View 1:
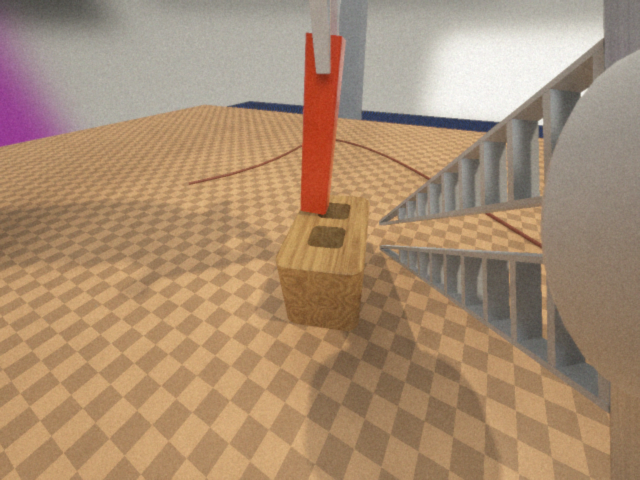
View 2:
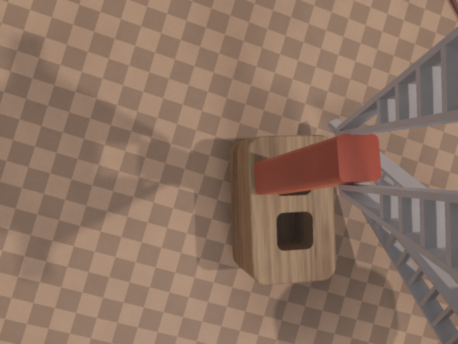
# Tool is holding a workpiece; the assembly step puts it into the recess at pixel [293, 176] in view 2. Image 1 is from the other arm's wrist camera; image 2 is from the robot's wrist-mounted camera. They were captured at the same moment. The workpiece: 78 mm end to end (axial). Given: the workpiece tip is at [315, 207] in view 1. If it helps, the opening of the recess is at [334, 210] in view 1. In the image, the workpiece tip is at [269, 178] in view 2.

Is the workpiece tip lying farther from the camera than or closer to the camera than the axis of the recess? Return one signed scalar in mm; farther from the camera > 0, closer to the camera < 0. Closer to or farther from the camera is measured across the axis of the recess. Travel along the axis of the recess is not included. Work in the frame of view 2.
-12

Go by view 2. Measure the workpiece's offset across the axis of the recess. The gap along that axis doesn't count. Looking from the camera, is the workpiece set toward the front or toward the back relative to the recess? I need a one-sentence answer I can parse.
It is set toward the front.

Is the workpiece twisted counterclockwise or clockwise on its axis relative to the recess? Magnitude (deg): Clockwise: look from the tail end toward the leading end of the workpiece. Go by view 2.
0.0°

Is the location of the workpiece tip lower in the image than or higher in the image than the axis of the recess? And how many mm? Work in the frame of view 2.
1 mm lower

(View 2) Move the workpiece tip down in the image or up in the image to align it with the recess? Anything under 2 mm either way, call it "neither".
neither

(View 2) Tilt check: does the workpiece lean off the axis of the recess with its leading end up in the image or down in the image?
Down

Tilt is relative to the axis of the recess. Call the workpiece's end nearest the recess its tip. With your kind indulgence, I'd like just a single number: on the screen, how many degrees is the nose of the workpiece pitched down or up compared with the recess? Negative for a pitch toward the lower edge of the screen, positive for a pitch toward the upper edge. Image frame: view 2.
-6.2°

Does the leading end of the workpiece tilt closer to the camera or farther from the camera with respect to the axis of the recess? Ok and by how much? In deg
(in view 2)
4.9° closer

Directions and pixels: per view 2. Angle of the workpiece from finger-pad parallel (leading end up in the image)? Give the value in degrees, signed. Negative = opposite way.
-5.7

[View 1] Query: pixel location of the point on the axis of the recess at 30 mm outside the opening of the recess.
[334, 160]

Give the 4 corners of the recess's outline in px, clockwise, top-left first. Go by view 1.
[322, 202], [351, 204], [347, 220], [316, 217]

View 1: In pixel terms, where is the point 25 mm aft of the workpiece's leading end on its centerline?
[317, 165]

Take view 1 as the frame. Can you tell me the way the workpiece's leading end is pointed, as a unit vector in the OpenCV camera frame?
[-0.09, 0.83, 0.56]

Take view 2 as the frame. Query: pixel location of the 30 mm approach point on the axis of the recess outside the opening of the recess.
[316, 177]

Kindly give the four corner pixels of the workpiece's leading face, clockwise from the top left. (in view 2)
[253, 162], [284, 161], [286, 193], [255, 195]

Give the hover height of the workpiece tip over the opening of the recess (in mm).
1

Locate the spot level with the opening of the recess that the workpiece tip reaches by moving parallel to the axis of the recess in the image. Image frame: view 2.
[269, 178]

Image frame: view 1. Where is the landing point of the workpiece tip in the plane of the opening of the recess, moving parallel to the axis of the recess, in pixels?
[315, 209]

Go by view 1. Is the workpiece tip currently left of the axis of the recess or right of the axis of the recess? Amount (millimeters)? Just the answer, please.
12 mm left

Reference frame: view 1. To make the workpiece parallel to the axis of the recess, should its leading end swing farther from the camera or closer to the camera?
Farther

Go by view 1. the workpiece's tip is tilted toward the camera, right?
yes
